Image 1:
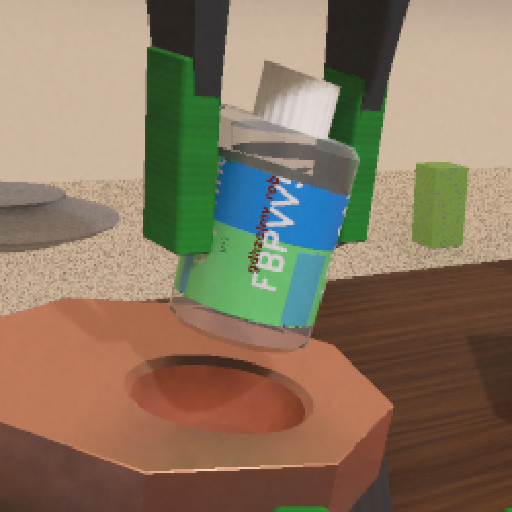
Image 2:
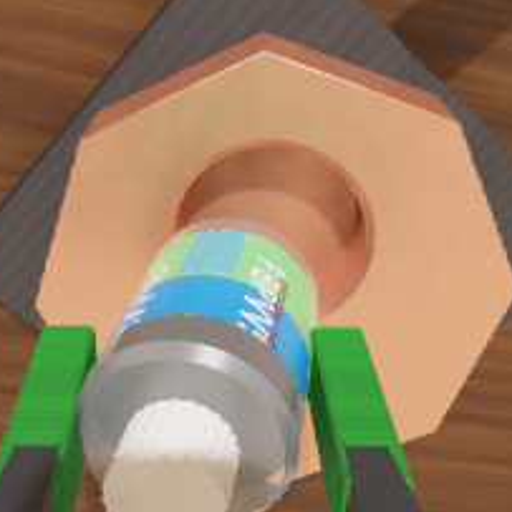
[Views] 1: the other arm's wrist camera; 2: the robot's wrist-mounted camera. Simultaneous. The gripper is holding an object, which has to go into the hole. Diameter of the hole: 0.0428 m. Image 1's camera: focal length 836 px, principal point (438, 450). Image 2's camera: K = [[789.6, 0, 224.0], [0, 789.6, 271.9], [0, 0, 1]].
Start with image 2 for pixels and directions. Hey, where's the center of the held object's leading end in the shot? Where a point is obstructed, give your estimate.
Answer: (233, 293)
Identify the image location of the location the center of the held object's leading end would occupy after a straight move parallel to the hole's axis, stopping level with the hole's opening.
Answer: (235, 265)
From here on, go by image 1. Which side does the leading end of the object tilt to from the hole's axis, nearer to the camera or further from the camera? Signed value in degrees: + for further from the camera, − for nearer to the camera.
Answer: -4
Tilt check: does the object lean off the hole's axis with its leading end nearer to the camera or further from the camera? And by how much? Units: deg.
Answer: nearer, 4°
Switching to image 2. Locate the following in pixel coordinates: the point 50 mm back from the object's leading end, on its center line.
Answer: (183, 443)
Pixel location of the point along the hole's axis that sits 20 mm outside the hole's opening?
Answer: (270, 283)
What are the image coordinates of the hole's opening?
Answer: (269, 241)
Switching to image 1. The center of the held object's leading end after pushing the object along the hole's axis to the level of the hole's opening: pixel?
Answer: (232, 378)
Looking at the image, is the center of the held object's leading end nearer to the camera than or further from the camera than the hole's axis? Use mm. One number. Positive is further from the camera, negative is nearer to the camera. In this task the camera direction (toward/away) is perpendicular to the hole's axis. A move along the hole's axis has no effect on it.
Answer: 9.3
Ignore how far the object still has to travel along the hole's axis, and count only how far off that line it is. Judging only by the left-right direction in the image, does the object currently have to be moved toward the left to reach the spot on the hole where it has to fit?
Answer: Yes
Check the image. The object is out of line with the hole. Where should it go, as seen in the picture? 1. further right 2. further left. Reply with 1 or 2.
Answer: 2
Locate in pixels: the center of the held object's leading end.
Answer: (239, 329)
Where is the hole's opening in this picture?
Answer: (221, 391)
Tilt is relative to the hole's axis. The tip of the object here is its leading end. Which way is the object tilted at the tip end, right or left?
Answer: Left
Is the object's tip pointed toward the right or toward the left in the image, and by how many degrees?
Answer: Toward the left, 6°
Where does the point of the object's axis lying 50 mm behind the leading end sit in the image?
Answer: (288, 131)
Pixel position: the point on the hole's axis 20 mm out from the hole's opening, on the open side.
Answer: (231, 316)
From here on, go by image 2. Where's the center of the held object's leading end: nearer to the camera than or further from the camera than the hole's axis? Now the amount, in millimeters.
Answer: further, 5.8 mm
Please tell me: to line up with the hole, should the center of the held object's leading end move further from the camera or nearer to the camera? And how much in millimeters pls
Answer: nearer, 5.8 mm
